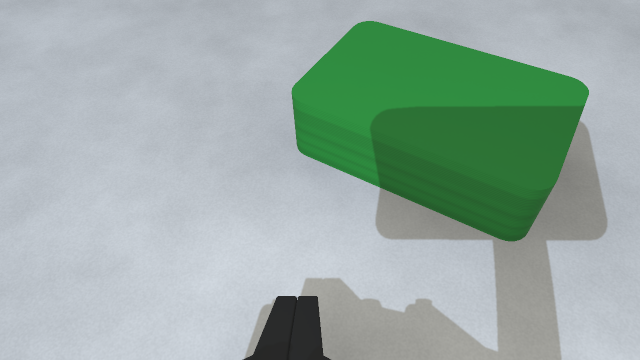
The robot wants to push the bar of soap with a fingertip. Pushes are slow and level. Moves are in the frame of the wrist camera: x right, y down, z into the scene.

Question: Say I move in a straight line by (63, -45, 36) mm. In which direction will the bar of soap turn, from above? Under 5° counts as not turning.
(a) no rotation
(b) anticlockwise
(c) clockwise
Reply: b

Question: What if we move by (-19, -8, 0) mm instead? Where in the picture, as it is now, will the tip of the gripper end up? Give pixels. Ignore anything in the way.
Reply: (223, 291)
